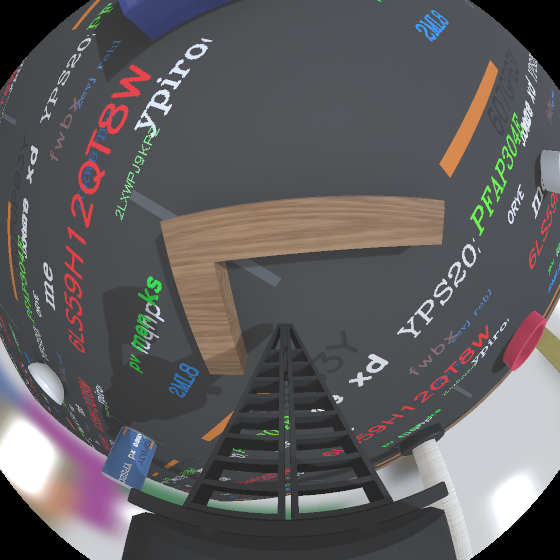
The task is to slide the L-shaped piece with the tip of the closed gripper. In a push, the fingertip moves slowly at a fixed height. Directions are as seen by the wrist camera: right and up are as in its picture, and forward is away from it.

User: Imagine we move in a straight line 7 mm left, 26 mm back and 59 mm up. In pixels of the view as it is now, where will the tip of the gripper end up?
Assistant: (271, 212)

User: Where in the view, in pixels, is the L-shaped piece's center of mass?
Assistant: (272, 261)

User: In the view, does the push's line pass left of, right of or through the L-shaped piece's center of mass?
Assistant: Through it

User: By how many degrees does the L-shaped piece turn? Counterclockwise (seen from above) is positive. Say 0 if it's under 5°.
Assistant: 0
